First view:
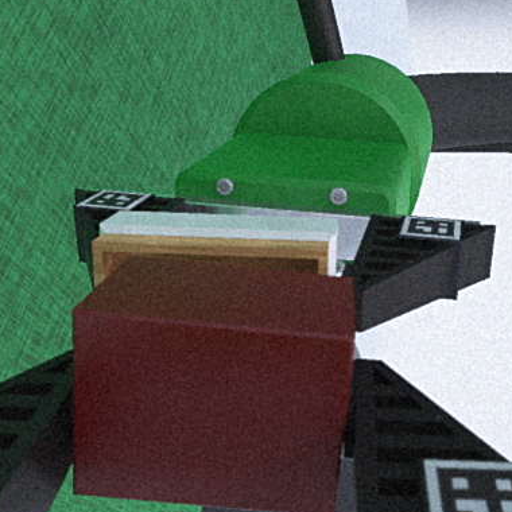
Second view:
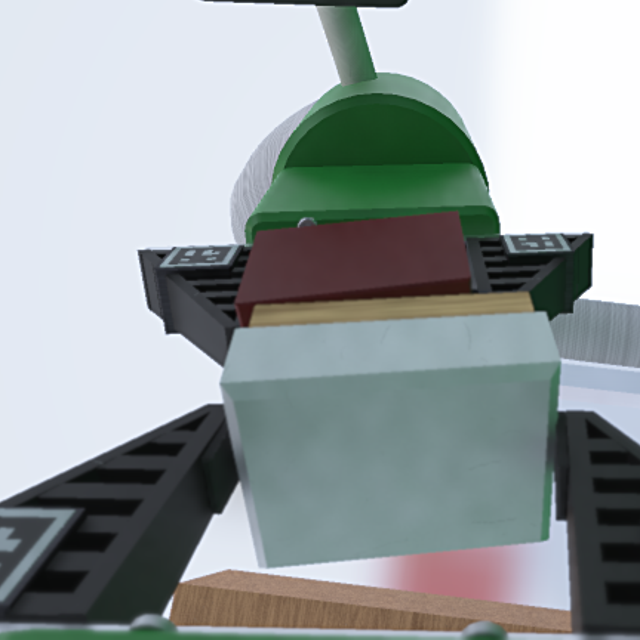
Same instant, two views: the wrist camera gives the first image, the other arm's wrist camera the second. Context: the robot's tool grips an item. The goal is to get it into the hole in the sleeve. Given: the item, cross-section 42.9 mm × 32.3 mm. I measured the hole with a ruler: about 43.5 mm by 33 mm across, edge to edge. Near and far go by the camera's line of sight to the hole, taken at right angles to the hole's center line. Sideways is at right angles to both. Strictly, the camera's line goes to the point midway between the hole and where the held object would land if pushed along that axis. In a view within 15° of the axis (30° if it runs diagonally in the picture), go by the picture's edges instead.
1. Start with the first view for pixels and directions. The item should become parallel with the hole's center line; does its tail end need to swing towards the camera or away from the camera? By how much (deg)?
Towards, 1°
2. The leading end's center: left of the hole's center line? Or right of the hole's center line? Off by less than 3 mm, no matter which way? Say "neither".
Right
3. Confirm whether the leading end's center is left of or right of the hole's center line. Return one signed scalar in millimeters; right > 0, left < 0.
5.6
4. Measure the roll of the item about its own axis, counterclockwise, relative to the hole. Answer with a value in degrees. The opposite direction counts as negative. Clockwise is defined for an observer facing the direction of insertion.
-4
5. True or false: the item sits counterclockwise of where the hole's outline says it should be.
False.
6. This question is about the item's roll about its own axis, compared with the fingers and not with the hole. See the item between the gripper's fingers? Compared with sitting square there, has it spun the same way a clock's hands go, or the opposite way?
It has spun the same way as a clock's hands, by 4°.
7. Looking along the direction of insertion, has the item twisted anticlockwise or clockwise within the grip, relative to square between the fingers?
clockwise
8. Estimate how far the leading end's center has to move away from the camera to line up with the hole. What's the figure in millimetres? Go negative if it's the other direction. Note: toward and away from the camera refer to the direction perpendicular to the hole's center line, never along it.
2.6
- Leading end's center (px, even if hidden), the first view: (237, 343)
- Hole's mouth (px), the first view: (211, 331)
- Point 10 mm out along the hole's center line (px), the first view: (202, 350)
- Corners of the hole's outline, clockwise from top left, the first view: (101, 251), (318, 258), (314, 407), (110, 400)
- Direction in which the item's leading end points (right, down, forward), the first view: [0.00, -0.28, 0.96]
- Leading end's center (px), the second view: (367, 363)
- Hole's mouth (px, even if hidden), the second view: (400, 381)
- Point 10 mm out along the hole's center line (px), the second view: (399, 350)
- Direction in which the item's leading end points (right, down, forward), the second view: [0.15, 0.50, -0.85]
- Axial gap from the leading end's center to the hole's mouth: 6.3 mm
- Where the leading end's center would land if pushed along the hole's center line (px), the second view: (366, 383)
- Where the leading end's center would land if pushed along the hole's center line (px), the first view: (241, 331)
